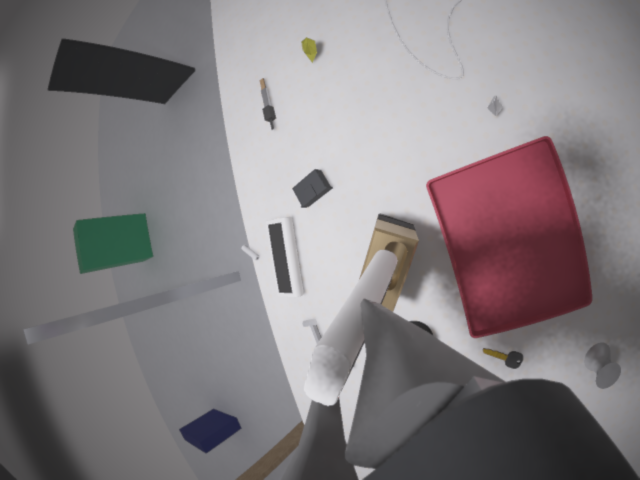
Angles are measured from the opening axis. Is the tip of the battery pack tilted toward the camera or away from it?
toward
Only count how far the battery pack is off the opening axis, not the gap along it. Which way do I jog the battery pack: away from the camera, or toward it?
away
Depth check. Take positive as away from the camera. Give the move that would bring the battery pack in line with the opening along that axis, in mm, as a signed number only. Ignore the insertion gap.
+1.6
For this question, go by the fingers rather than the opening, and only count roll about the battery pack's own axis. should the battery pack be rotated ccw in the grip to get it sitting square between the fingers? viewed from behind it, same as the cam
no
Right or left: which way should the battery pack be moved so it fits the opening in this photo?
right
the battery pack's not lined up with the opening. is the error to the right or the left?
to the left
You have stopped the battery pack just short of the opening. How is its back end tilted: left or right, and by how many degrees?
Left, 9°
